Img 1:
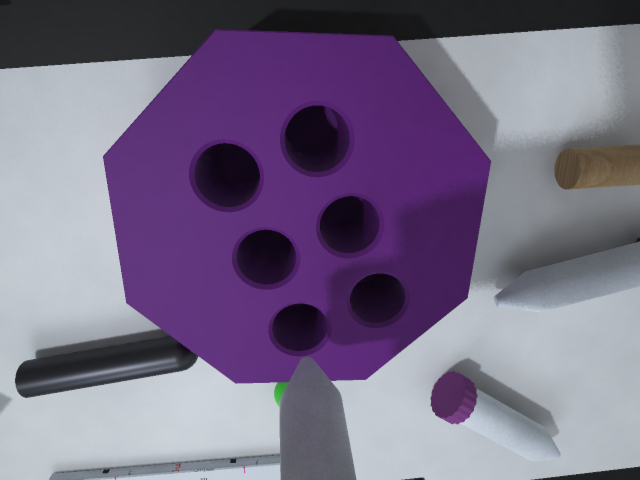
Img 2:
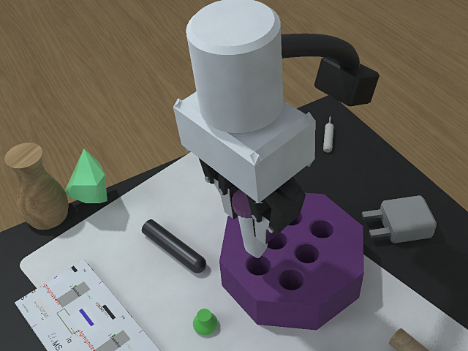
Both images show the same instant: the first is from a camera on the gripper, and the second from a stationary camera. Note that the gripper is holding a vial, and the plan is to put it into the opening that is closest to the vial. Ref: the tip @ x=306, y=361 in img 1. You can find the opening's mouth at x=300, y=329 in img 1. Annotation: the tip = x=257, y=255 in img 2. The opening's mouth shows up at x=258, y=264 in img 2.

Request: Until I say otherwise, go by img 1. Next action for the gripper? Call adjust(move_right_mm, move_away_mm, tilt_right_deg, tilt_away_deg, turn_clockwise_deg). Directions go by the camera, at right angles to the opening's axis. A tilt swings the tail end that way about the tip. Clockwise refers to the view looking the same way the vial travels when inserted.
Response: adjust(-1.6, -2.2, -1, -7, 0)

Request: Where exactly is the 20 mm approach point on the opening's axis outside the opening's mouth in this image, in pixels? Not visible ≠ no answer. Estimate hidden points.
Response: x=302, y=366

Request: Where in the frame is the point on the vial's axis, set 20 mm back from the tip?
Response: x=311, y=414

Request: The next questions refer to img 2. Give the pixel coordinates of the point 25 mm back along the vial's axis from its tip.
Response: x=254, y=238

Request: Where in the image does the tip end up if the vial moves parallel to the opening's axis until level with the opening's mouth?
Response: x=258, y=267

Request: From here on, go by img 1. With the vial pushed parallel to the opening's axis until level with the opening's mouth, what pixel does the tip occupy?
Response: x=304, y=334

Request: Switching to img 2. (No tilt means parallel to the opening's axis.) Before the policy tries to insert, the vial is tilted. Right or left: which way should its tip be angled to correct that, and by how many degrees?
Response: Left, 5 degrees

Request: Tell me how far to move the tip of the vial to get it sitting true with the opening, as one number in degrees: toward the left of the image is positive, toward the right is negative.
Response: 5°
